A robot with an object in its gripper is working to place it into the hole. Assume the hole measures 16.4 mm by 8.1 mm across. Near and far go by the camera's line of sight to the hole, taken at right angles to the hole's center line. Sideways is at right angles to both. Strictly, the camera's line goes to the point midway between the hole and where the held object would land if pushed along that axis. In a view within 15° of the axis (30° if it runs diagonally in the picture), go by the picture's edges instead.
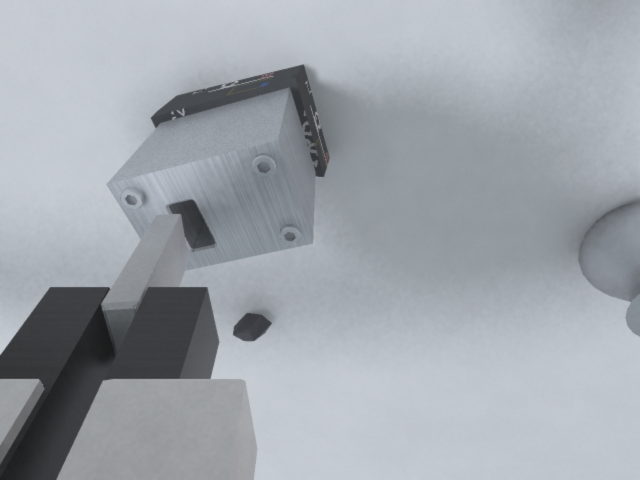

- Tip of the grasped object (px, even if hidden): (173, 237)
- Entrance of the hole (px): (192, 226)
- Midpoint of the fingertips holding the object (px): (141, 311)
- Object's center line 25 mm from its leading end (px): (151, 283)
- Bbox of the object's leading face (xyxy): [158, 213, 187, 259]
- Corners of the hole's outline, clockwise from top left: (166, 206), (192, 200), (215, 245), (191, 250)
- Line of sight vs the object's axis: 28 degrees
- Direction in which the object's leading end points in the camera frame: [-0.11, -0.44, 0.89]
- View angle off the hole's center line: 37 degrees
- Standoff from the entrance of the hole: 4.4 mm
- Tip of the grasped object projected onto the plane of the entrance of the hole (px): (177, 228)
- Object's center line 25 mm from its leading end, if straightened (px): (143, 297)

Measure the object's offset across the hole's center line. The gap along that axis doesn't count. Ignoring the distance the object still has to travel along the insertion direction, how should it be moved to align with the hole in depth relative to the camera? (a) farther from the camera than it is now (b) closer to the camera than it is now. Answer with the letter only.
b

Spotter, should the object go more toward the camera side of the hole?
Yes

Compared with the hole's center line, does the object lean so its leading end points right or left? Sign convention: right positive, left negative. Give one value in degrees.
-1

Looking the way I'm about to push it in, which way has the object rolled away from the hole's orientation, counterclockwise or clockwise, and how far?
Clockwise, 15°.

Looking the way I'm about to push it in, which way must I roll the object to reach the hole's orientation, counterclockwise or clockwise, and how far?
Counterclockwise, 15°.

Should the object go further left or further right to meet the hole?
right

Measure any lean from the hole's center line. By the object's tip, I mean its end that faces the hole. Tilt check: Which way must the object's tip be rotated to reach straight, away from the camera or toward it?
The tip must be rotated 11° toward the camera.

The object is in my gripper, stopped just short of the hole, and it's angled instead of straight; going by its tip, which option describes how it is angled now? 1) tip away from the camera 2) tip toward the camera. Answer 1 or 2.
1
